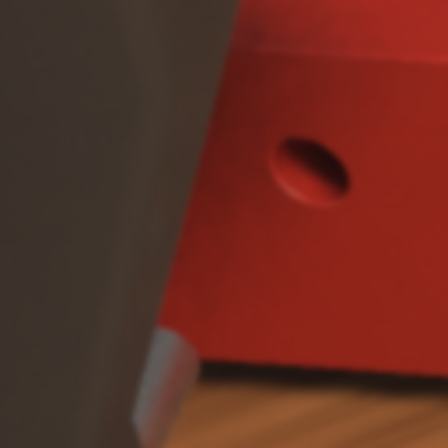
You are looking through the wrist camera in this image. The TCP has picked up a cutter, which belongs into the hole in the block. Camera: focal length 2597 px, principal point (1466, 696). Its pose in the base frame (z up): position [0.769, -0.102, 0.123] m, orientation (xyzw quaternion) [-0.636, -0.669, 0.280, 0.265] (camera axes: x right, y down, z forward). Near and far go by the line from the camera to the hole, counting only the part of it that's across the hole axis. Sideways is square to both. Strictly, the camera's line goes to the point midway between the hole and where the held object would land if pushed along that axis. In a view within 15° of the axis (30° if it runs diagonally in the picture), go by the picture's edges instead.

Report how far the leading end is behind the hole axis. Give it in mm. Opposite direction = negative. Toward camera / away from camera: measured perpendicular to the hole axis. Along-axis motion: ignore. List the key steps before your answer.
Leading end at (161, 352), hole at (309, 172)
Gap along the axis ≈ 21.4 mm
Pushed straight in, it lands at (306, 164)
Its miss has a component of 4.4 px toward the viewer
Scale that way ≈ 10.49 px/mm
Offset = 4.4 / 10.49 = 0.4 mm
=> -0.4
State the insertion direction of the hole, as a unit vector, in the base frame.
[-1.00, 0.06, 0.00]
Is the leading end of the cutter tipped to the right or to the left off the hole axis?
left
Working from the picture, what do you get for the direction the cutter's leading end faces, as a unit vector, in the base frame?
[-0.99, -0.12, 0.00]
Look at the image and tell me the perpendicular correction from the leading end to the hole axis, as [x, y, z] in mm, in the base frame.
[0.0, 0.0, -0.6]
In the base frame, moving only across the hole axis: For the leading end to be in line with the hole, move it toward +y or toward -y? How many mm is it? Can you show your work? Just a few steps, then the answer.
Move to the right ≈ 0.4 mm, along [0.04, 0.72, -0.70]
Move away from the viewer ≈ 0.4 mm, along [-0.04, -0.69, -0.72]
y: 0.4 × 0.72 + 0.4 × -0.69 = 0.0 mm
=> 0.0 mm
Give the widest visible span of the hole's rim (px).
83 px
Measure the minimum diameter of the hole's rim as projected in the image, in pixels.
54 px
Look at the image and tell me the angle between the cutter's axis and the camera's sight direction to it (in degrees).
42°
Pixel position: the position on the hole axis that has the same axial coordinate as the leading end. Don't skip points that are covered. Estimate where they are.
(165, 360)
